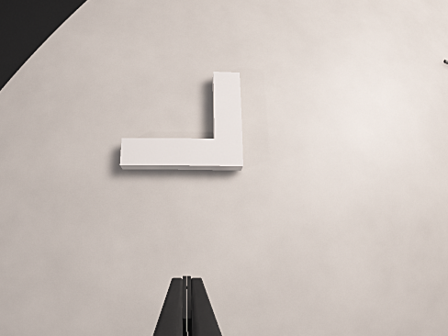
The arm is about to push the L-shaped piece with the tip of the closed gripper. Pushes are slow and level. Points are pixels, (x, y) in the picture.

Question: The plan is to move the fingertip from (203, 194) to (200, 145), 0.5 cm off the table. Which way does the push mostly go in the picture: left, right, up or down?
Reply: up

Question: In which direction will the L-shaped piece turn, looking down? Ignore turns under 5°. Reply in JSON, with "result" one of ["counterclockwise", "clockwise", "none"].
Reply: {"result": "none"}
